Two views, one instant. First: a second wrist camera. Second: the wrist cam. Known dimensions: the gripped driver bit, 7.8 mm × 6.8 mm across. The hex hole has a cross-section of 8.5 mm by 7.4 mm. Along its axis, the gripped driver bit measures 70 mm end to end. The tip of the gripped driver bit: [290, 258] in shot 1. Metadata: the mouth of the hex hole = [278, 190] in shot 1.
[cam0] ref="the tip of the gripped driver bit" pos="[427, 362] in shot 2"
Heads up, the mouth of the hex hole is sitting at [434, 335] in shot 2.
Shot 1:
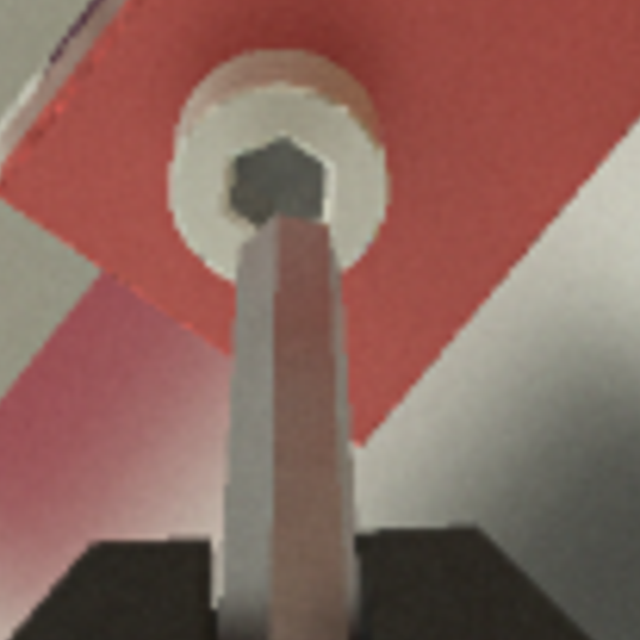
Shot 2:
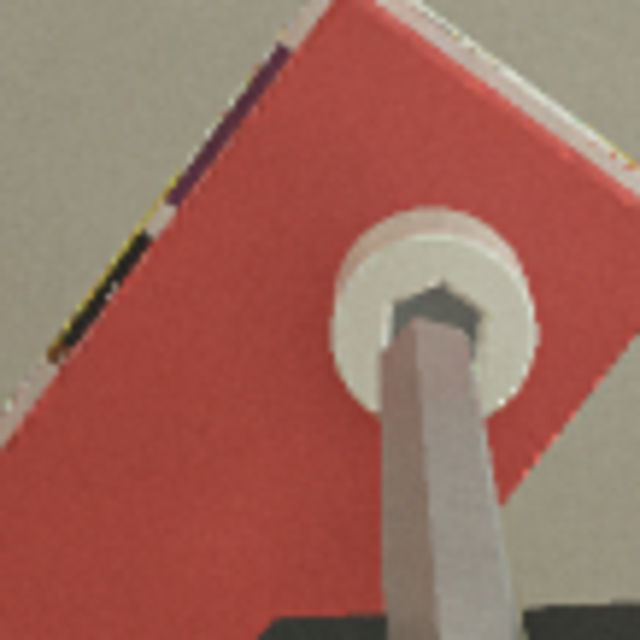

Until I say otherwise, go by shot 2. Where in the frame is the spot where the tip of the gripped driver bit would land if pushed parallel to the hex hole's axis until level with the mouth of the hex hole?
[423, 322]

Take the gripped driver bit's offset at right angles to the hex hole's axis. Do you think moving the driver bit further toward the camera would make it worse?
Yes

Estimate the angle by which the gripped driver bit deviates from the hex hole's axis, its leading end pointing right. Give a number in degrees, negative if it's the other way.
0

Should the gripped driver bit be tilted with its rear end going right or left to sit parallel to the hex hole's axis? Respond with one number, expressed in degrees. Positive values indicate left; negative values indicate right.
0

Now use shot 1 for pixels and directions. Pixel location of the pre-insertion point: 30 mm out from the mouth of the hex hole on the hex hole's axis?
[277, 349]

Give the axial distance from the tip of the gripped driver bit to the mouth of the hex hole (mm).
11.4 mm

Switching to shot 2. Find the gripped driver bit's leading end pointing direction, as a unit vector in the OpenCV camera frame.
[-0.04, -0.21, 0.98]

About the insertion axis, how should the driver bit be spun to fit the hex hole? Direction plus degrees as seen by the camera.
CW 22°

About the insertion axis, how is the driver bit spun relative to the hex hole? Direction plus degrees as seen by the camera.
CCW 22°

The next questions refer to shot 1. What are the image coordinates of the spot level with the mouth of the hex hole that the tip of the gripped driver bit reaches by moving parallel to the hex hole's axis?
[289, 204]

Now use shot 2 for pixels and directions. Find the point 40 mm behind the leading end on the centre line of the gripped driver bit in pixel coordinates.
[445, 556]

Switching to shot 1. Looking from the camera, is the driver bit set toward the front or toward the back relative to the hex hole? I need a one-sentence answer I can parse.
It is set toward the back.

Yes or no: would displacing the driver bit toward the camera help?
Yes
